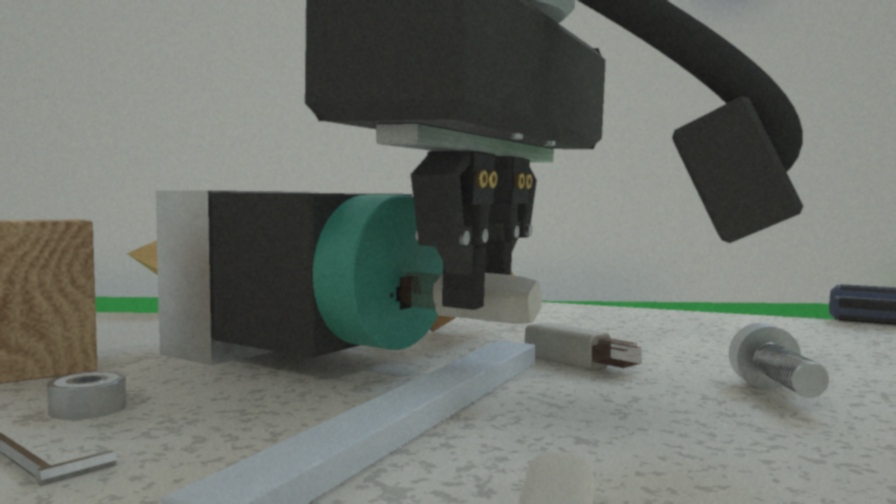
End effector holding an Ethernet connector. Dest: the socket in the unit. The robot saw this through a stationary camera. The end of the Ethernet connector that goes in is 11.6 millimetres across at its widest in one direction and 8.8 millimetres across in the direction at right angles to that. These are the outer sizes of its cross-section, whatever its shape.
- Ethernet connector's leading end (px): x=406, y=288
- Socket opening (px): x=405, y=292
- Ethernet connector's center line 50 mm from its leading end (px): x=531, y=301
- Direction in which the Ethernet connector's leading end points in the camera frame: [-0.90, -0.06, 0.44]
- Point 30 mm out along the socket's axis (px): x=471, y=299

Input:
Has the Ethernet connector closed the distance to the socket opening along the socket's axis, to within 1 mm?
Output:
Yes
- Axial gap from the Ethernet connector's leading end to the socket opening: 1.0 mm
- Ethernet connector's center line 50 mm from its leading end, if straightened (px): x=522, y=299
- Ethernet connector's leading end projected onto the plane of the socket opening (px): x=404, y=288
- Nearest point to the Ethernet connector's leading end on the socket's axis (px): x=407, y=293

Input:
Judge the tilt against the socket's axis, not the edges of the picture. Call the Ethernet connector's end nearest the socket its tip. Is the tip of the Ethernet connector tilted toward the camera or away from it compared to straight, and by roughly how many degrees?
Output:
Toward the camera, 9°

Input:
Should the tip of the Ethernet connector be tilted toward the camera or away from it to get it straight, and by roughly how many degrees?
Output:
Away from the camera, 9°

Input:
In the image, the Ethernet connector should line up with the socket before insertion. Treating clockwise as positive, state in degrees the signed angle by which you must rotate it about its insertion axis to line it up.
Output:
+25°

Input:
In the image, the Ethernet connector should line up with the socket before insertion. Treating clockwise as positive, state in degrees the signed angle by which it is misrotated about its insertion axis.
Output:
-25°

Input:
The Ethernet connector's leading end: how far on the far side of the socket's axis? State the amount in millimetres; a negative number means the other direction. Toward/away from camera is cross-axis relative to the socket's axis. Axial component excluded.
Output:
-0.9

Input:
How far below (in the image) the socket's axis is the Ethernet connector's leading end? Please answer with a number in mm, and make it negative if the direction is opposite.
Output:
-1.6

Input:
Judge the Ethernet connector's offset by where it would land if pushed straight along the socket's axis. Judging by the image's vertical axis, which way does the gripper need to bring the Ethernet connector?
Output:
Down
